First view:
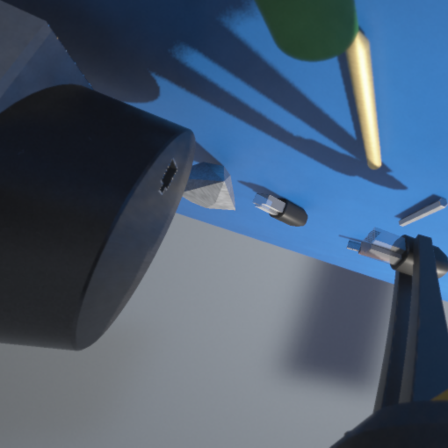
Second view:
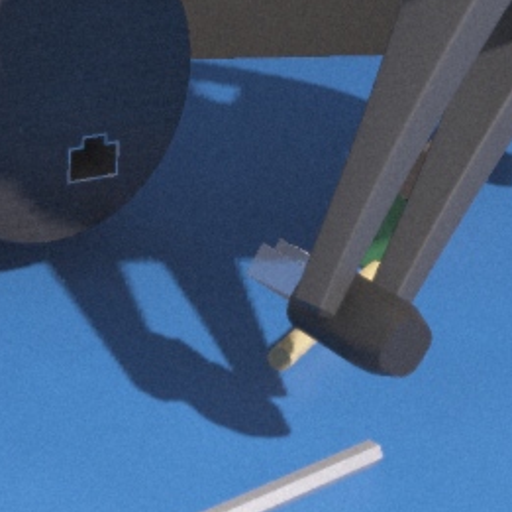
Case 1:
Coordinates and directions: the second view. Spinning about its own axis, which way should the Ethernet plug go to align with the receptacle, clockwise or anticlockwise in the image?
It should go anticlockwise.
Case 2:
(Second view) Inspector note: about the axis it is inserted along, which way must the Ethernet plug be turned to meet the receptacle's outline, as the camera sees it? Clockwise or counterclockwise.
counterclockwise
